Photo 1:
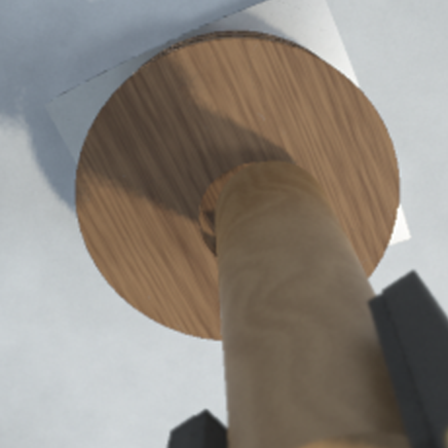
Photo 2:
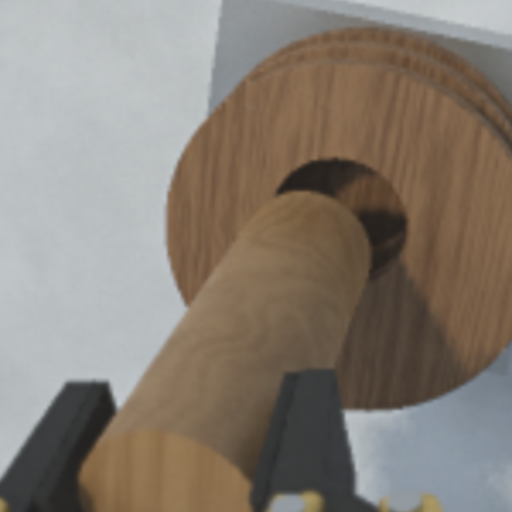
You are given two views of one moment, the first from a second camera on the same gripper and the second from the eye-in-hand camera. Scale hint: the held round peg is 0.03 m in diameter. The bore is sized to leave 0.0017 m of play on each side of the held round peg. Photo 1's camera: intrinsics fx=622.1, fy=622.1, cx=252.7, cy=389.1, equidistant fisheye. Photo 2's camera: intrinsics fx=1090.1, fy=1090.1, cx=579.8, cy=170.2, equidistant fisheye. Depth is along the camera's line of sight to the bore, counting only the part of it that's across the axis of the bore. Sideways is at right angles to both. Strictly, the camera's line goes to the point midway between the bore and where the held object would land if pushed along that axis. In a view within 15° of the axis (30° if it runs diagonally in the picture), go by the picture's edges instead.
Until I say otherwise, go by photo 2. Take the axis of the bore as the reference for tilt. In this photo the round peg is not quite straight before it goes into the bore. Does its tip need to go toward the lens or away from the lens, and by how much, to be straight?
Toward the lens, 2°
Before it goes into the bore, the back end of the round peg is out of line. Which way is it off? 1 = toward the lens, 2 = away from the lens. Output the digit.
1
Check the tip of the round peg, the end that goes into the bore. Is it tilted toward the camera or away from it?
Away from it
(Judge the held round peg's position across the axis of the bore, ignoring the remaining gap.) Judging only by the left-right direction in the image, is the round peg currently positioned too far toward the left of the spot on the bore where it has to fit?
Yes
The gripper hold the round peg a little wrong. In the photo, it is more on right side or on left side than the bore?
Left side
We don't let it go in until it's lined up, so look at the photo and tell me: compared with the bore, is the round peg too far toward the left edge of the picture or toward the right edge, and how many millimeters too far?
Toward the left edge, 3.9 mm
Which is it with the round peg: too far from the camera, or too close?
Too far from the camera, 4.7 mm.
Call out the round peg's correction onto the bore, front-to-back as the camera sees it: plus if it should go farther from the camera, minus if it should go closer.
-4.7 mm
